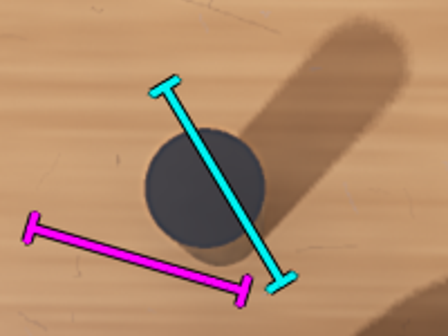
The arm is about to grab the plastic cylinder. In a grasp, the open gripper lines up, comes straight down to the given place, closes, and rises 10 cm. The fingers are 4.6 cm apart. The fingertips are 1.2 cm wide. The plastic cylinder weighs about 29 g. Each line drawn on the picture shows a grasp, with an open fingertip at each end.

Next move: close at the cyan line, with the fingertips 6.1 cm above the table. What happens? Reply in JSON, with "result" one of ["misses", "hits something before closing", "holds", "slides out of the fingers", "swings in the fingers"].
{"result": "holds"}
